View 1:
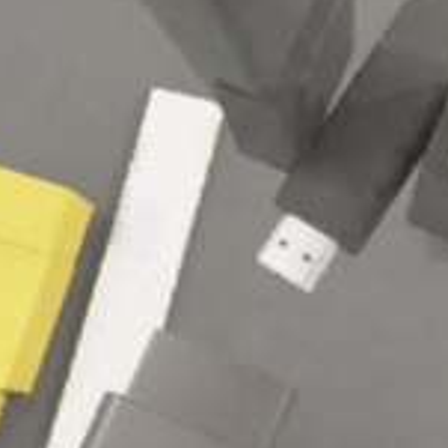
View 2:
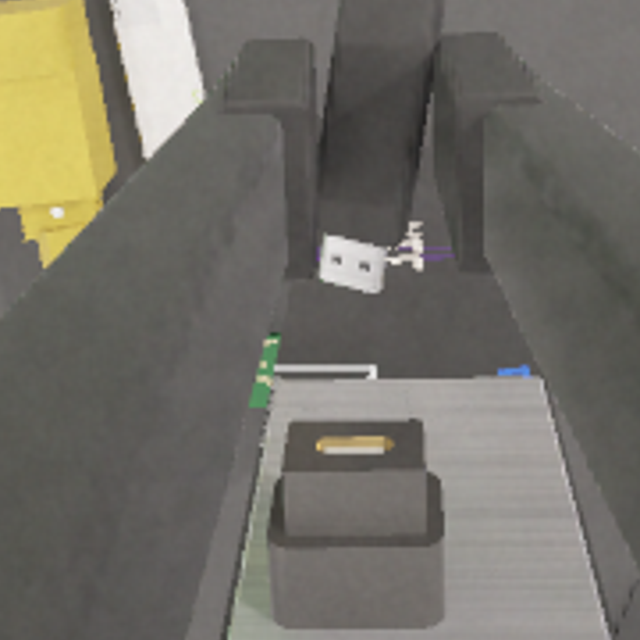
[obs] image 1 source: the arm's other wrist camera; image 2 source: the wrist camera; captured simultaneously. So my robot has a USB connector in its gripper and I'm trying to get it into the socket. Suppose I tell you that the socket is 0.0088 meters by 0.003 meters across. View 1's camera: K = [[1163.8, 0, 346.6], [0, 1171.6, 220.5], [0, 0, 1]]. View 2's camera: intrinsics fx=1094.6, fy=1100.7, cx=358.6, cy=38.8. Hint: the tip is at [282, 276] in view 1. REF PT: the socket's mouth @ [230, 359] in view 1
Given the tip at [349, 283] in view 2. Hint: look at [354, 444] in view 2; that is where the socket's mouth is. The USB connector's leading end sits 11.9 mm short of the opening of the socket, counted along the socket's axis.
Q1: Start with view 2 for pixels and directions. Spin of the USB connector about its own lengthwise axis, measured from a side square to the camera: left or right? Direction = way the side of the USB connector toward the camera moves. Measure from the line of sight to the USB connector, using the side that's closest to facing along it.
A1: Left

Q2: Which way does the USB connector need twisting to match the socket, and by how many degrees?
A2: Counterclockwise, 13.0°

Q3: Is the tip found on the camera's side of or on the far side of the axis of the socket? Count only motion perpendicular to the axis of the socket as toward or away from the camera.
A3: Far side

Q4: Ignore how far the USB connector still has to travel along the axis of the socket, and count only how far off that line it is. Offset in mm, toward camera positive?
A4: -16.8 mm

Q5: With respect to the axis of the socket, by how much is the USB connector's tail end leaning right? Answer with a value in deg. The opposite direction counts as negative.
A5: 10.0

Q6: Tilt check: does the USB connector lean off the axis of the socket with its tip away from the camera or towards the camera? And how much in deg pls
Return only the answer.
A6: Towards, 0.5°

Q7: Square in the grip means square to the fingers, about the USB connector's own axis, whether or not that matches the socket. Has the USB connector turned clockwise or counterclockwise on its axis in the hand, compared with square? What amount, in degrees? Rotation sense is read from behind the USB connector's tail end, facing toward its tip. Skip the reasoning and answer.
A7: Clockwise, 15.6°

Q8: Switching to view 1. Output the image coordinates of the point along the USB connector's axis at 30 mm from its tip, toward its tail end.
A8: [413, 78]

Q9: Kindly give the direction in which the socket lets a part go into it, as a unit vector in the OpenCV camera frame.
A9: [-0.39, 0.91, -0.16]

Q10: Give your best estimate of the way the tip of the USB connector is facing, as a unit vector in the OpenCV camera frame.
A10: [-0.55, 0.82, -0.15]

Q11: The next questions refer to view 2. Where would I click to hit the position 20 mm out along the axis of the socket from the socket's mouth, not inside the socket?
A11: [349, 281]

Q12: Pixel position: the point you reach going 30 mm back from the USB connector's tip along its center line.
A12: [384, 54]

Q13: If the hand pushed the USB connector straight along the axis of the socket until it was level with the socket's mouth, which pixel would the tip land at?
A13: [352, 369]

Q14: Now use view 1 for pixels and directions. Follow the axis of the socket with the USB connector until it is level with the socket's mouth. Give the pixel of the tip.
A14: [243, 366]
